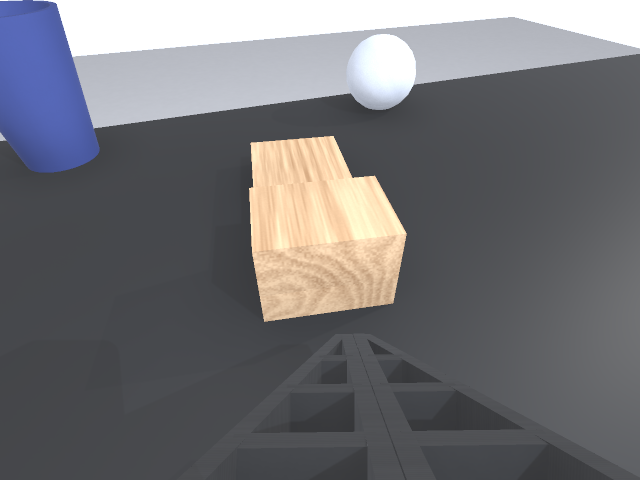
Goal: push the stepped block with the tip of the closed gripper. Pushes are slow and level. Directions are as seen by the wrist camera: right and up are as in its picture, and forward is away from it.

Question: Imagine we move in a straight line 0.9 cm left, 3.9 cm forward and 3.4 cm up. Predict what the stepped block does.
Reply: It slides along with almost no turn.
